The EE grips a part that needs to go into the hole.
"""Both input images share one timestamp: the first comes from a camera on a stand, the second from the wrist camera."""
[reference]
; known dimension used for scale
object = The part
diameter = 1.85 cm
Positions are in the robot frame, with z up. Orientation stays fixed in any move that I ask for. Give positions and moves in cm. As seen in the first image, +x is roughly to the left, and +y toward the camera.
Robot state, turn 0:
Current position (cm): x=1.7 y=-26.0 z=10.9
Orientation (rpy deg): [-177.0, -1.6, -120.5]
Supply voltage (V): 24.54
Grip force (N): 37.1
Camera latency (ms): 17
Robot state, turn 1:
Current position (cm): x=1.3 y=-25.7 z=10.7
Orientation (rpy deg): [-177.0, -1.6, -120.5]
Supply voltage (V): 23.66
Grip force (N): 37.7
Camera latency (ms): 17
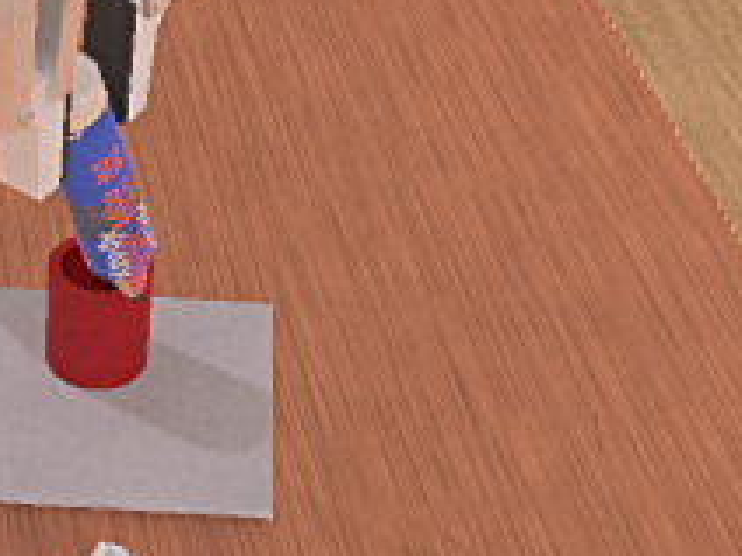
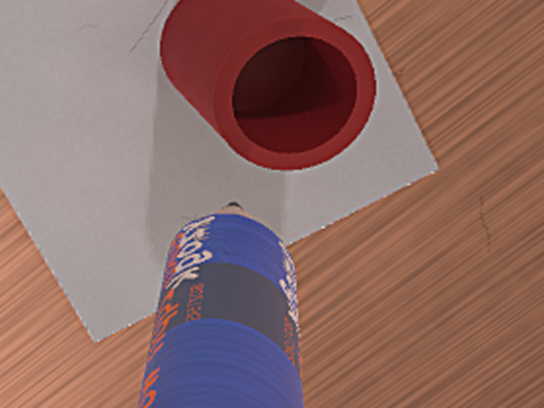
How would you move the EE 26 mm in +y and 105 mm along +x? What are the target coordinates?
x=11.8 y=-23.1 z=10.7
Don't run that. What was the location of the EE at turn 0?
x=1.7 y=-26.0 z=10.9
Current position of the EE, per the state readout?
x=1.3 y=-25.7 z=10.7
